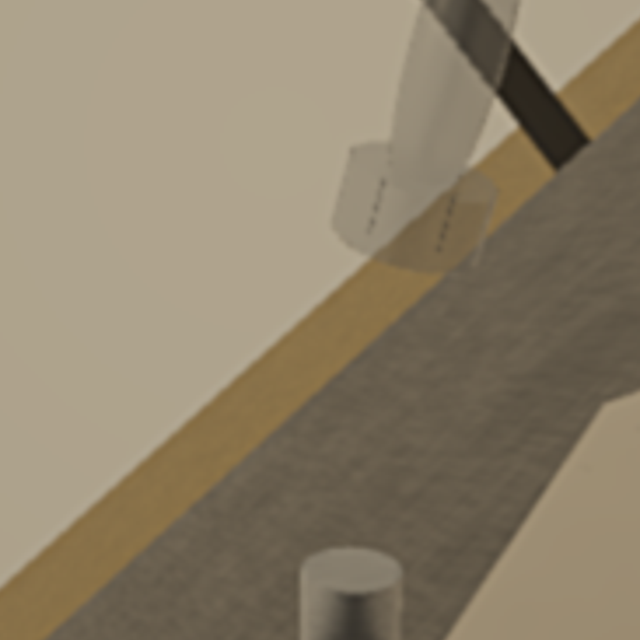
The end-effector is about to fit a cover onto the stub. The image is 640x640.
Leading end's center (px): (403, 242)
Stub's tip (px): (352, 569)
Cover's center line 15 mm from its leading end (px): (437, 121)
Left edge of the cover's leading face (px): (330, 224)
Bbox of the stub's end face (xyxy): [302, 548, 402, 592]
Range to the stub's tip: 14.4 cm
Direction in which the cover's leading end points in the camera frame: [-0.23, 0.92, 0.31]
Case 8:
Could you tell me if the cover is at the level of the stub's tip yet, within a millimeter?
No
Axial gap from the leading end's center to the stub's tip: 10.7 mm
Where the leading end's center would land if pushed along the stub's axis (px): (400, 332)
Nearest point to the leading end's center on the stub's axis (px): (355, 443)
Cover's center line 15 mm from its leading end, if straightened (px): (407, 113)
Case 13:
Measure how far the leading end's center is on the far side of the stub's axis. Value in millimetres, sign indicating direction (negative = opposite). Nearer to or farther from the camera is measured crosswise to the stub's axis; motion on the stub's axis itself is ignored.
63.2
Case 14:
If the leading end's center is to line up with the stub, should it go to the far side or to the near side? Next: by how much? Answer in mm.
63.2 mm to the near side
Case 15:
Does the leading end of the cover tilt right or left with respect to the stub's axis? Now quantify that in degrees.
13 degrees left
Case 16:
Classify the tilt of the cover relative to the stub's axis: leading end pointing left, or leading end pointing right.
Left
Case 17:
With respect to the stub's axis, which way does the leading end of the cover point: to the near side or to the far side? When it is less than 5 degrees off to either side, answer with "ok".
Far side
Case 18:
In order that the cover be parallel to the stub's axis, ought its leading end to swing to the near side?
Yes
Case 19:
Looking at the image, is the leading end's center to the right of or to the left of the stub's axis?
Right
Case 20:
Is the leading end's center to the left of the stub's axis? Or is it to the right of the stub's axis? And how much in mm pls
3.9 mm right
